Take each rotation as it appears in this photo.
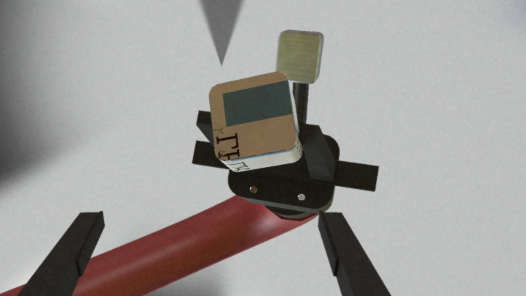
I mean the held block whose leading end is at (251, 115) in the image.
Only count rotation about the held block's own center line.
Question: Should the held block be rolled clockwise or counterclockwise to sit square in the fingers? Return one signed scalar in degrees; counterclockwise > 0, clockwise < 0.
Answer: -17.8
